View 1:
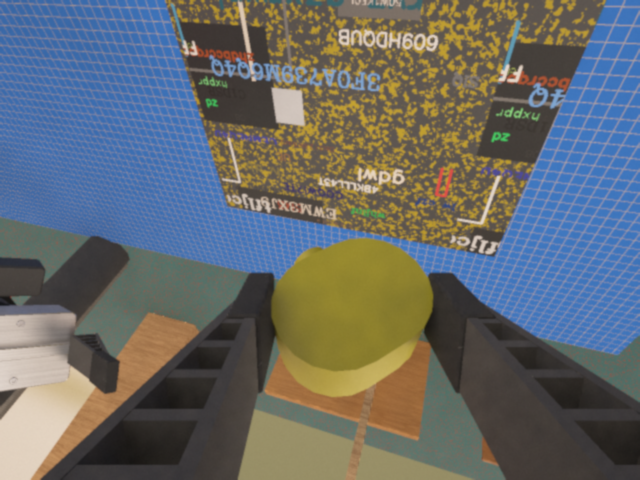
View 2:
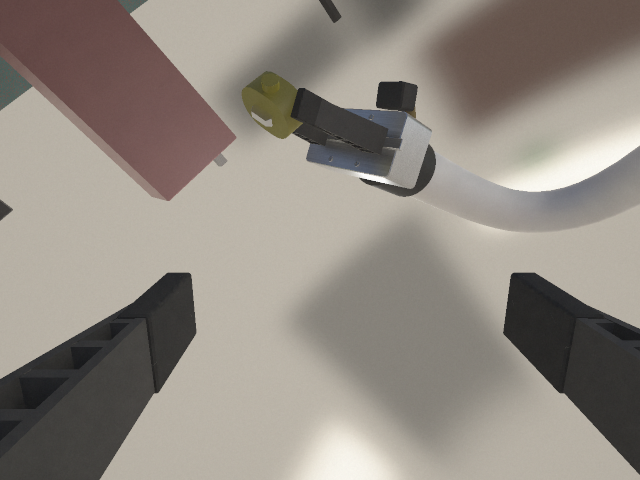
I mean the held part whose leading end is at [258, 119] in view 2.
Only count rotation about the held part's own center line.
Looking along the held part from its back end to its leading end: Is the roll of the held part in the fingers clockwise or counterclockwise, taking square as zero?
counterclockwise
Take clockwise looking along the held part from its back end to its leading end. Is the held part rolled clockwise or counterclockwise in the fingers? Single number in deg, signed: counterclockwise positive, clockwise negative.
32
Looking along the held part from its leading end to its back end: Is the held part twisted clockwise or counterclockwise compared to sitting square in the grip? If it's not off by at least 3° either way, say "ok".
clockwise
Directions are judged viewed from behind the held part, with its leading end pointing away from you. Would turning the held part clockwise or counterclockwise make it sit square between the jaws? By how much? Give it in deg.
32° clockwise
